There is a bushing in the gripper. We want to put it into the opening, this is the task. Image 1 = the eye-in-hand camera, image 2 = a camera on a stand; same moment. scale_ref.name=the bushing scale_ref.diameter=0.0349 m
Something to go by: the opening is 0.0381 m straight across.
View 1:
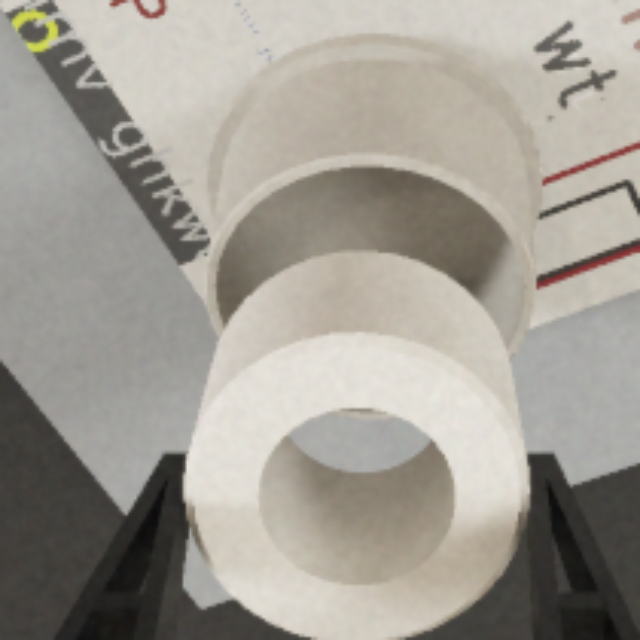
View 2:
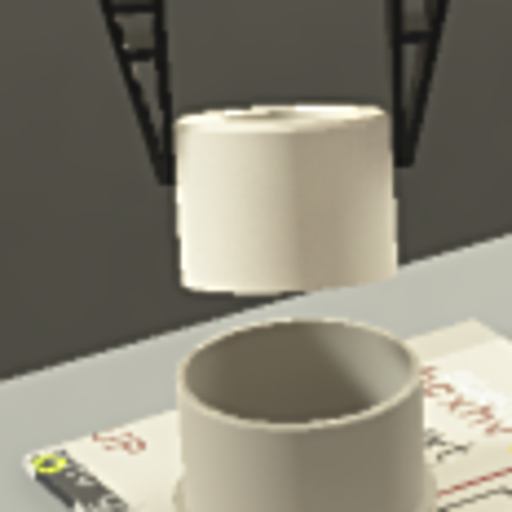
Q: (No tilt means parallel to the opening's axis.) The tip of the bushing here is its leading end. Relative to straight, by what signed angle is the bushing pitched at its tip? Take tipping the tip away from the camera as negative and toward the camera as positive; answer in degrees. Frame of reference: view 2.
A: +17°
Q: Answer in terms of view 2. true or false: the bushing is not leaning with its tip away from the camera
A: true
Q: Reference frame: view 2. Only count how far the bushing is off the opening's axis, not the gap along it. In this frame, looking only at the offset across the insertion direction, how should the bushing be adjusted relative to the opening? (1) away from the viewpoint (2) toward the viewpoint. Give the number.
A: 1
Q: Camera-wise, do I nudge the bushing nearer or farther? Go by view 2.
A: farther
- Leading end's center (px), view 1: (361, 394)
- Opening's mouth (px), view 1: (370, 296)
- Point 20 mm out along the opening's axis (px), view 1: (365, 402)
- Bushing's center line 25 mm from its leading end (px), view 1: (357, 493)
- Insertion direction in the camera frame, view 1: [0.00, -0.60, 0.80]
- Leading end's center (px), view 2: (290, 277)
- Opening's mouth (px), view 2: (298, 370)
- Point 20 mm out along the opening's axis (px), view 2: (292, 260)
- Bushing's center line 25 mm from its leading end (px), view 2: (281, 122)
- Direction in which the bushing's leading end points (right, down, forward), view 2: [0.04, 0.97, 0.25]
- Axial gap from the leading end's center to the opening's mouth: 17.5 mm
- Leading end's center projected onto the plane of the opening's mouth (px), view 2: (296, 373)
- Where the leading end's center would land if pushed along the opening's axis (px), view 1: (366, 302)
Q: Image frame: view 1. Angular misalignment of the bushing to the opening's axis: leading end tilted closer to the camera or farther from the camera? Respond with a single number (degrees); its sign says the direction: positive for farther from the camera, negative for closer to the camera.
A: 17
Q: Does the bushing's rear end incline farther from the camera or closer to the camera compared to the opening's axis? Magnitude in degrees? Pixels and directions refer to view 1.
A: Closer, 17°
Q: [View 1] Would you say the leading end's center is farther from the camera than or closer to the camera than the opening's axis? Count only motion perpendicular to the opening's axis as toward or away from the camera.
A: Farther
